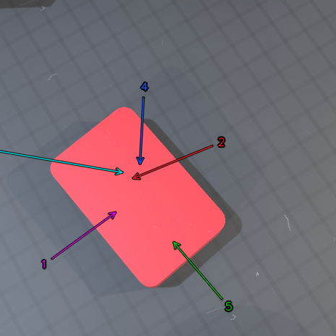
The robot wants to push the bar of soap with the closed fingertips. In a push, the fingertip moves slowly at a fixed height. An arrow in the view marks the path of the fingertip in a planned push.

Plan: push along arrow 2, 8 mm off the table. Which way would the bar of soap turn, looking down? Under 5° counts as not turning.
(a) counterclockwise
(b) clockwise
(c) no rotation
a
